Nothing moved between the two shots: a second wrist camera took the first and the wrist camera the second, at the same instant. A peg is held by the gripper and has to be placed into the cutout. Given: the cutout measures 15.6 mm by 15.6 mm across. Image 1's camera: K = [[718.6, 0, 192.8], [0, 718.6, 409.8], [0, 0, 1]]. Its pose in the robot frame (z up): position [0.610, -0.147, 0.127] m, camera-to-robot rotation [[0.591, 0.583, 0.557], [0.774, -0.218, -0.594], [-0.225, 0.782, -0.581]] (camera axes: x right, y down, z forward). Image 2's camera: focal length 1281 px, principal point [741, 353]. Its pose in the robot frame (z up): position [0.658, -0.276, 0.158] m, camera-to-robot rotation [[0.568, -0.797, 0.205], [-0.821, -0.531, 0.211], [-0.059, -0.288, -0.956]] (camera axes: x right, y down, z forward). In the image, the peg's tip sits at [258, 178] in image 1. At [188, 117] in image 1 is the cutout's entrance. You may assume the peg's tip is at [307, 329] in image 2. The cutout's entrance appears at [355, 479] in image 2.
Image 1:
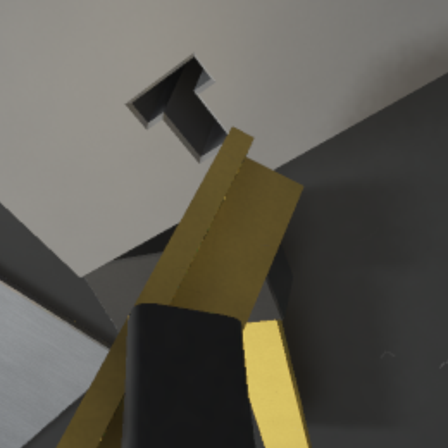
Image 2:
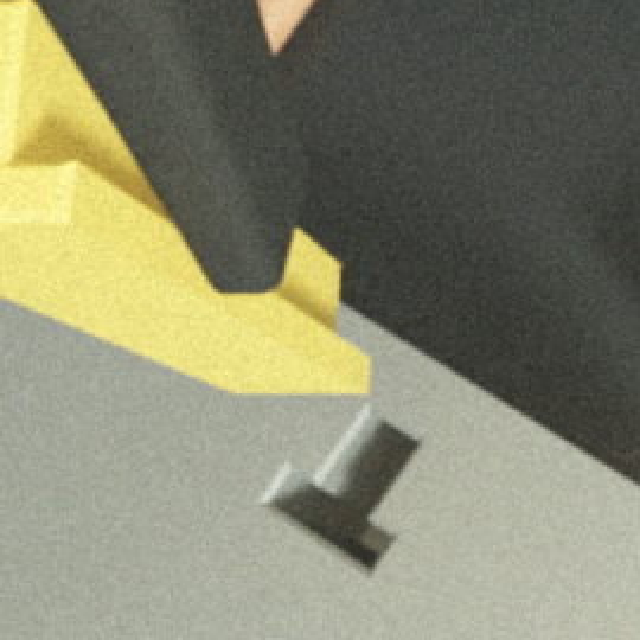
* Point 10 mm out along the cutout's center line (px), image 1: [175, 148]
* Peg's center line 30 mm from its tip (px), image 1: [200, 299]
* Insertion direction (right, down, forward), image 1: [0.23, -0.78, 0.58]
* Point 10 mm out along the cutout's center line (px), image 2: [324, 462]
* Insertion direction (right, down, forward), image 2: [0.06, 0.29, 0.96]
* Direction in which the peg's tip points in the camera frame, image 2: [-0.01, 0.19, 0.98]
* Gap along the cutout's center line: 12.1 mm
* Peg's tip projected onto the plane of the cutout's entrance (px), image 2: [345, 359]
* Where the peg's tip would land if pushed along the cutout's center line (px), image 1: [269, 138]
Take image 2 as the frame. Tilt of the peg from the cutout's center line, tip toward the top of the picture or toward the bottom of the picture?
Up
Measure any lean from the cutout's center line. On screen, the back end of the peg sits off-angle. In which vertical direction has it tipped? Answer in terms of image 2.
Down
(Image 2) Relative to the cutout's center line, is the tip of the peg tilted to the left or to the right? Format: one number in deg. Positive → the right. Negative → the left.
-4
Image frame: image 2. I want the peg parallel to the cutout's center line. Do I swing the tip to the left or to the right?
Right
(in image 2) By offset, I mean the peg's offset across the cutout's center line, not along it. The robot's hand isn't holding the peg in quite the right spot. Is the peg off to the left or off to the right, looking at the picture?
It's off to the left.
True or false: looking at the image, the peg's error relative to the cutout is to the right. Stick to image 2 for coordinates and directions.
False
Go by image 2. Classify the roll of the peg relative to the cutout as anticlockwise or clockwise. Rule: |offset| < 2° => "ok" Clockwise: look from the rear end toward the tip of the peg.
Anticlockwise
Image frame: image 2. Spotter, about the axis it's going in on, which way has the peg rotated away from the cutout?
Counterclockwise
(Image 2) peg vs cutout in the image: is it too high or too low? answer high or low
high
